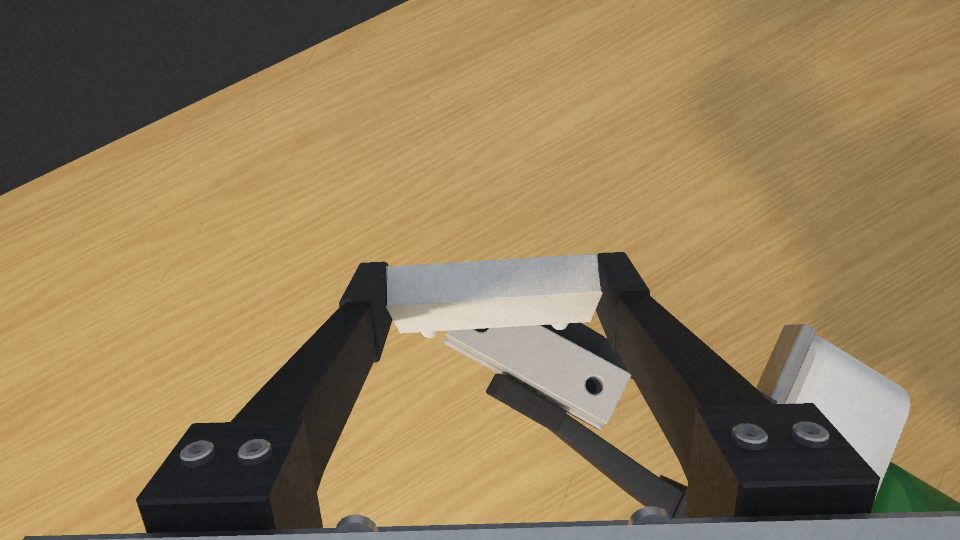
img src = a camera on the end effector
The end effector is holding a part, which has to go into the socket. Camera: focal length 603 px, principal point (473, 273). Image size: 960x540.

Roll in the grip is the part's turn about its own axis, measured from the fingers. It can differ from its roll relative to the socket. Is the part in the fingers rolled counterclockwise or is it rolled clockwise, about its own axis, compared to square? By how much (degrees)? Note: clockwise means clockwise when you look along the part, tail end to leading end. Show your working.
Across its leading end, its midline runs from (421, 330) to (567, 321)
Square in the fingers, that would run from (421, 328) to (567, 323)
So it's rolled about 1° counterclockwise
So: 1 degree counterclockwise

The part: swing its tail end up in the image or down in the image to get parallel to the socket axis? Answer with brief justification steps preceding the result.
Leading end at (494, 326)
30 mm back along its center line: (492, 292)
If it were straight, that would be at (492, 309)
The difference has a component of 17.4 px up in the image
At about 3.7 px/mm, that's 17.4 / 3.7 = 4.7 mm
Its tail end leans asin(4.7 / 30) = 9° that way, so its leading end points down in the image
So: Down

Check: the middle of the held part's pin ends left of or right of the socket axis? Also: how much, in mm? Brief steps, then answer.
Leading end at (494, 326), socket at (537, 353)
Gap along the axis ≈ 6.4 mm
Pushed straight in, it lands at (494, 329)
Its miss has a component of 42.2 px left
Scale that way ≈ 3.12 px/mm
Offset = 42.2 / 3.12 = 13.5 mm
So: 13.5 mm left

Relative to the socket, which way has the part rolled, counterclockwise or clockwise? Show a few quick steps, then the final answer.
Across its leading end, its midline runs from (421, 330) to (567, 321)
Matched to the socket, that would run from (431, 293) to (560, 360)
So it's rolled about 32° counterclockwise
So: Counterclockwise

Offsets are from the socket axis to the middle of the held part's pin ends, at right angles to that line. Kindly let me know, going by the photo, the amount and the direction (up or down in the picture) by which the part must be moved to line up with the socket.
Down, 8.0 mm

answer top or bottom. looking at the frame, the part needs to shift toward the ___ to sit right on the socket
bottom
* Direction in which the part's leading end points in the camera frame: [0.04, 0.38, 0.92]
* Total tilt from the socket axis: 9 degrees
